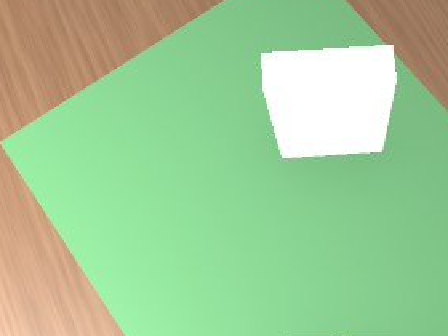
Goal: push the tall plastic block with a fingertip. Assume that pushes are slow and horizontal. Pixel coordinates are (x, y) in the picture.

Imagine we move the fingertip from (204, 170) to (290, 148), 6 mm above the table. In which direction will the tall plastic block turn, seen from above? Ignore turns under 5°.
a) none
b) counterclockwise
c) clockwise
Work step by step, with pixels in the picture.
In the picture, it goes mostly right.
The center of mass is at (330, 109). Projected to the push's height, it's at (331, 137).
The push's line passes through the center of mass.
Pushing right, through the center of mass, slides it with almost no turn.
Answer: a
